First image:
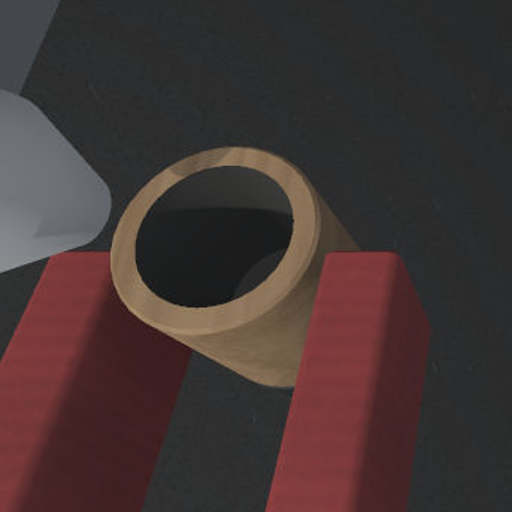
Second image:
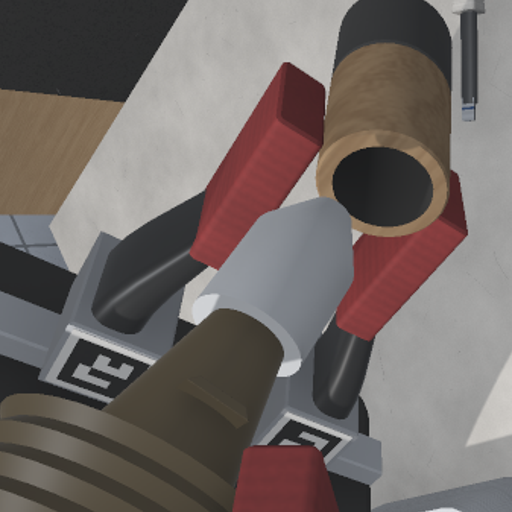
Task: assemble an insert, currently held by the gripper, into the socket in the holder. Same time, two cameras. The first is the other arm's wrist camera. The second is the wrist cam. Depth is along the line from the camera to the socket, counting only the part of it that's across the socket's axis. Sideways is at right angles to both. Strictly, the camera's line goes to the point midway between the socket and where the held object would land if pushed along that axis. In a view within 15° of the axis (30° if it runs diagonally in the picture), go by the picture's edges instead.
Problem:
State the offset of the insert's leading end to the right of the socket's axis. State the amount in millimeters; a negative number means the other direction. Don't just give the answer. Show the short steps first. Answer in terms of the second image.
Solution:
Tip at (331, 214), socket at (383, 189)
Gap along the axis ≈ 9.0 mm
Pushed straight in, it lands at (337, 173)
Its miss has a component of 47.4 px to the left
Scale that way ≈ 6.78 px/mm
Offset = 47.4 / 6.78 = 7.0 mm
Answer: -7.0
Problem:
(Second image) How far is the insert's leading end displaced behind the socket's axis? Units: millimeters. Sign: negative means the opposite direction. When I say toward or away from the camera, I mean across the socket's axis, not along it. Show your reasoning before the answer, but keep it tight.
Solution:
The second image: tip at (331, 214), socket at (383, 189)
The first image: tip at (82, 210), socket at (214, 233)
Let g be the gap along the axis, d the offset away from the second image's camera, and s the offset to the right in the second image
s ≈ -7.0 mm
In the second image it looks 4.5 mm out along the axis: 0.65 g + 0.76 d + 0.03 s = 4.5
In the first image it looks 8.7 mm out along the axis: 0.58 g - 0.74 d - 0.33 s = 8.7
Solving: g = 9.0 mm, d = -1.5 mm
Answer: -1.5
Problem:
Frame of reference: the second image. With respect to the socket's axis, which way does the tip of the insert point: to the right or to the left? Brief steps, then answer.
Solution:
Tip at (331, 214)
30 mm back along its center line: (222, 372)
If it were straight, that would be at (306, 386)
The difference has a component of 87.0 px to the left
At about 8.58 px/mm, that's 87.0 / 8.58 = 10.1 mm
Its tail end leans asin(10.1 / 30) = 20° that way, so its tip points to the right
Answer: Right
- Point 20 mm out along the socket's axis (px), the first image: (91, 124)
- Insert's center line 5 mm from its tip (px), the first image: (25, 197)
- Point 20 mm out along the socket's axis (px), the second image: (374, 286)
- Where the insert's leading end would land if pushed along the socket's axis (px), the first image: (139, 250)
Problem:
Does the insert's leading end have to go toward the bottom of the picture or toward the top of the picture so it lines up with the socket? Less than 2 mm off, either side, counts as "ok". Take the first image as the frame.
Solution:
Up
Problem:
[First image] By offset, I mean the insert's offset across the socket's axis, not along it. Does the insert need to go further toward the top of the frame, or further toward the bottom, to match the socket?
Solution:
Further toward the top
